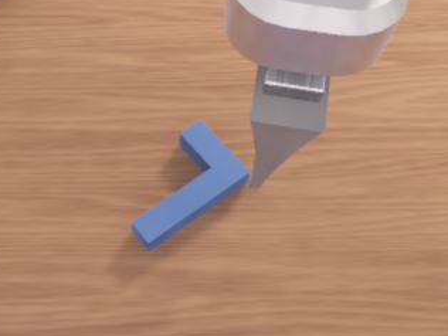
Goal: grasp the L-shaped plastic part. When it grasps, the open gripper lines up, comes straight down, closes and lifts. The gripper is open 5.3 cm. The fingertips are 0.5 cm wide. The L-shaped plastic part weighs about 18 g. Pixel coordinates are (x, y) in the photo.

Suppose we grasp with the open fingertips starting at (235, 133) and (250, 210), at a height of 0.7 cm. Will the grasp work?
No.
